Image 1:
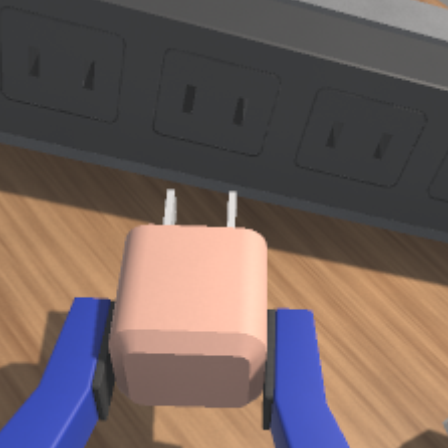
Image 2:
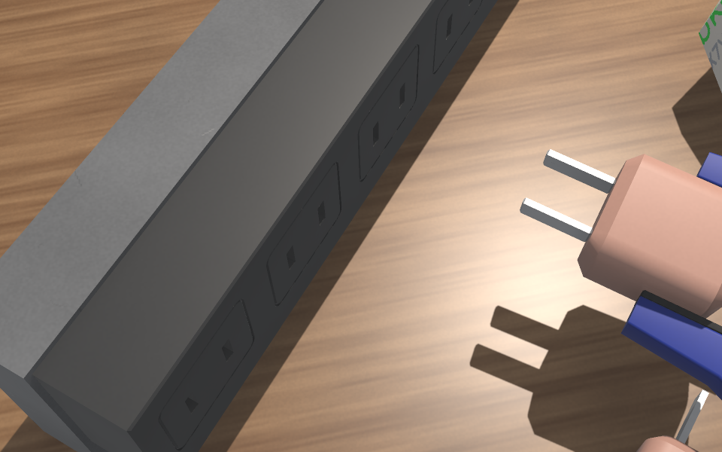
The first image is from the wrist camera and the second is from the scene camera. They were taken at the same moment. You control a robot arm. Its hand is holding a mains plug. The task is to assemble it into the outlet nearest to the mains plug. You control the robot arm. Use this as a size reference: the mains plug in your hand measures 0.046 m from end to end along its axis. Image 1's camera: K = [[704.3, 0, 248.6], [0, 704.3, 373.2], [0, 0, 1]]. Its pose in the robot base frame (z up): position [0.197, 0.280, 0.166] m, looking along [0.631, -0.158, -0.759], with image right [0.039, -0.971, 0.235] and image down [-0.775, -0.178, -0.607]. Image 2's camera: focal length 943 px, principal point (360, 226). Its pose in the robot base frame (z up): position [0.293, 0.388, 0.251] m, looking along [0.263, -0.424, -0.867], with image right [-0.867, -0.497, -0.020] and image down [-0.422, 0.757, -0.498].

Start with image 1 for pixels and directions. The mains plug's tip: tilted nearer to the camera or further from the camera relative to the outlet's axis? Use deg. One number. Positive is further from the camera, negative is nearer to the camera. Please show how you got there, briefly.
If it were straight, the mains plug would be seen about 38° from end-on
It's seen about 42° from end-on
Its tail end leans 42 - 38 = 4° further from the camera, so its tip points nearer to the camera
So: -4

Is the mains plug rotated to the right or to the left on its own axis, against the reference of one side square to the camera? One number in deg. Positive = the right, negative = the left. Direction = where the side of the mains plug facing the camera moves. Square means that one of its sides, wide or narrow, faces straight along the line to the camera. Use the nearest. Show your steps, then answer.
Across its tip, its midline runs from (168, 199) to (235, 202)
Square to the camera, that would run from (168, 197) to (235, 204)
So it's rolled about 5° to the left
So: -5

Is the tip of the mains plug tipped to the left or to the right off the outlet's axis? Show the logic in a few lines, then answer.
Tip at (202, 201)
30 mm back along its center line: (193, 310)
If it were straight, that would be at (189, 302)
The difference has a component of 5.7 px to the right
At about 5.42 px/mm, that's 5.7 / 5.42 = 1.1 mm
Its tail end leans asin(1.1 / 30) = 2° that way, so its tip points to the left
So: Left

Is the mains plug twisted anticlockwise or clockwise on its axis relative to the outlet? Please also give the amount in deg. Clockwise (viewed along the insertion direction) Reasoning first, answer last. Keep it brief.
Across its tip, its midline runs from (168, 199) to (235, 202)
Matched to the outlet, that would run from (168, 194) to (235, 207)
So it's rolled about 11° anticlockwise
So: Anticlockwise, 11 degrees
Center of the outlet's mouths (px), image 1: (215, 105)
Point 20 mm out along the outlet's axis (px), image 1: (208, 153)
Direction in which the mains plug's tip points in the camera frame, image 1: [0.02, -0.82, 0.57]
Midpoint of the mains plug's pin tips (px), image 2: (533, 180)
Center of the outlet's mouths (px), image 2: (389, 114)
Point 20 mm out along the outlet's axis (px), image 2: (466, 148)
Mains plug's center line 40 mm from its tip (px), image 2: (704, 257)
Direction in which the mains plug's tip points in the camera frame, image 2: [-0.89, -0.43, 0.18]
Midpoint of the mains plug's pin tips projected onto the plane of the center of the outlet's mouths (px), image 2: (389, 115)
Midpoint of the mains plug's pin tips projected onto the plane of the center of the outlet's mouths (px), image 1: (214, 107)

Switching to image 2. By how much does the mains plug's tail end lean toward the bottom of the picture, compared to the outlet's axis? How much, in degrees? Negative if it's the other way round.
0

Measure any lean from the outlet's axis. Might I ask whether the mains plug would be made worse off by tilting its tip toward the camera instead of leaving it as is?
Yes
